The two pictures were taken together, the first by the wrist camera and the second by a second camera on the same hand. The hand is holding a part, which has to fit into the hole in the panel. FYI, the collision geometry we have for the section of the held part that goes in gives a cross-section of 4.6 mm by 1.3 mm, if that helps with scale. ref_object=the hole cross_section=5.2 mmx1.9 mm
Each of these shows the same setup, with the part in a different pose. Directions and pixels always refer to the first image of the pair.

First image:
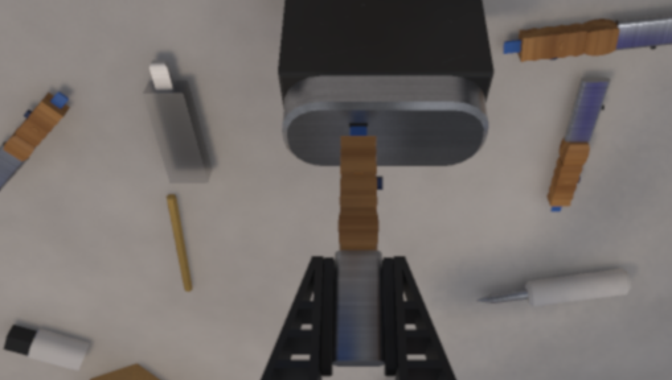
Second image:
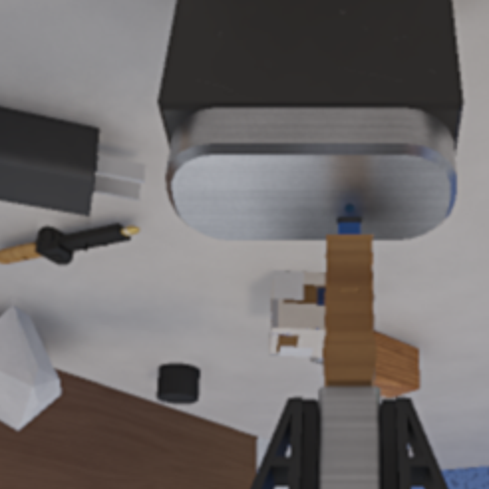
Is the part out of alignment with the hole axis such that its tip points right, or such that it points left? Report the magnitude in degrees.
0°
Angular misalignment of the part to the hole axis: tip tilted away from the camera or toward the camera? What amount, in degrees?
0°

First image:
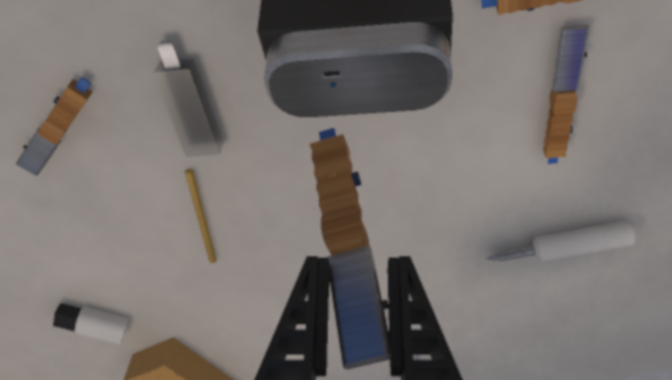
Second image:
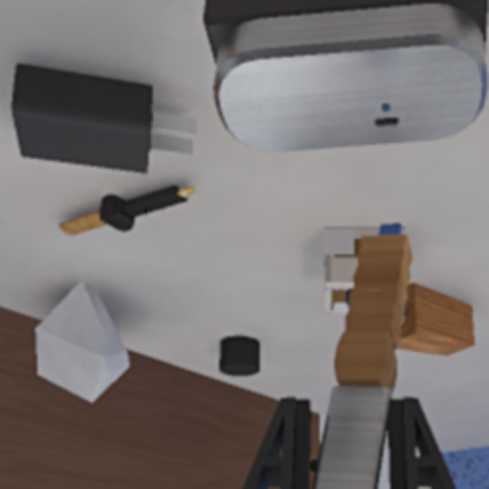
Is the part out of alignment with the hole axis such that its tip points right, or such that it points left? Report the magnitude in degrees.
9° left
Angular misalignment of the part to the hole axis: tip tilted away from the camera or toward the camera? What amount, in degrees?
1° away

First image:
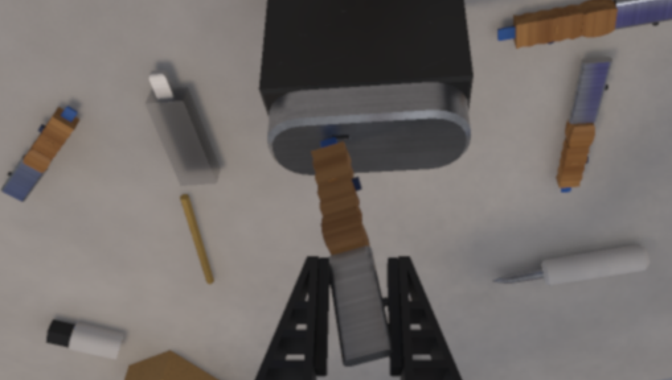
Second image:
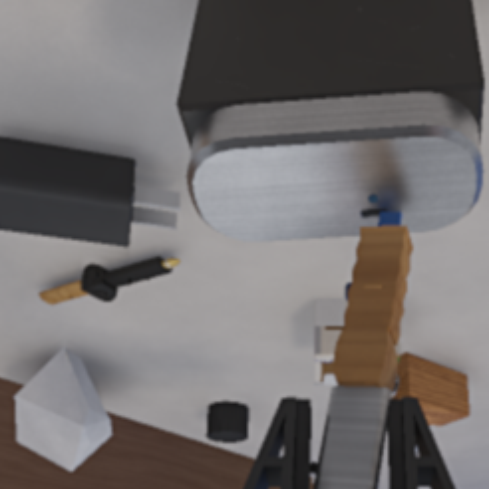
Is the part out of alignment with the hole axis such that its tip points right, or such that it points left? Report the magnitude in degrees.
8° left
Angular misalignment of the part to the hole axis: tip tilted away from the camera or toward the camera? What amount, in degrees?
10° away

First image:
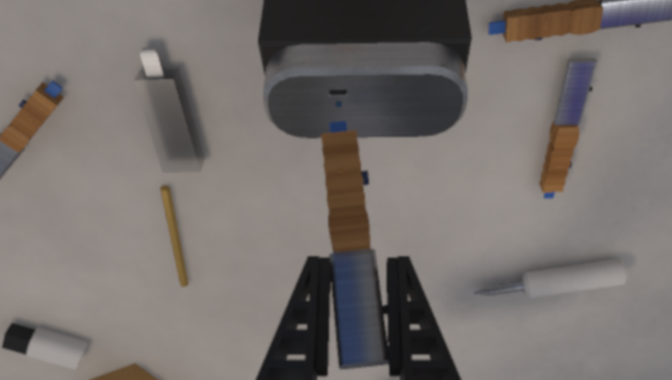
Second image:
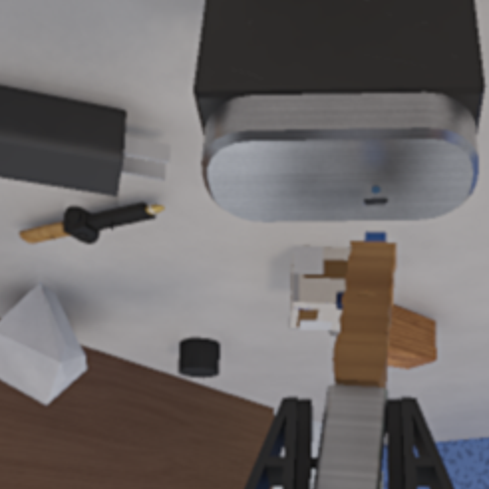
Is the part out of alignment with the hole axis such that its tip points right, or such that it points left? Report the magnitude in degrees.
6° left
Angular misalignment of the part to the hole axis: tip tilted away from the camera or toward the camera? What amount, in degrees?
5° toward

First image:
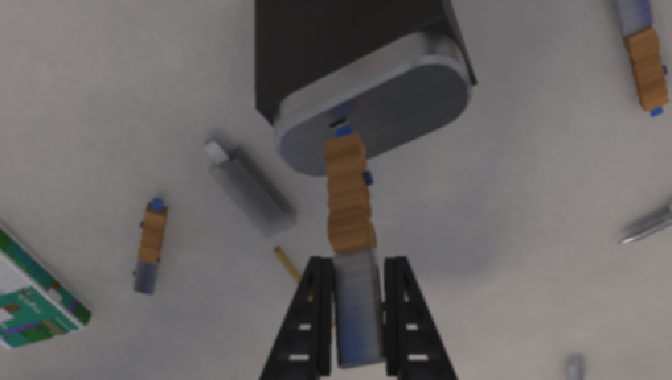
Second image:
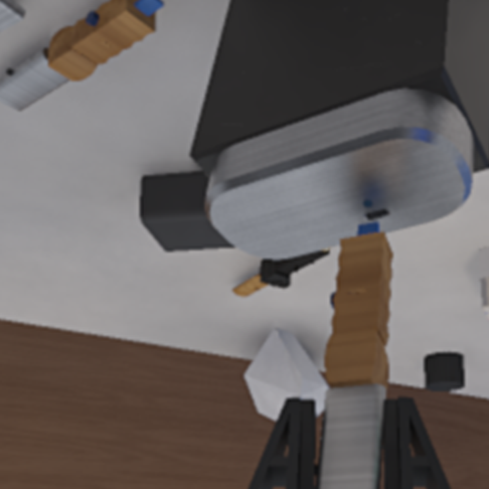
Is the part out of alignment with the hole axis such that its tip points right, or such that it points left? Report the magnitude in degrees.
2° right
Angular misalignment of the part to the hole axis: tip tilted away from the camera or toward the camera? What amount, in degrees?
3° toward
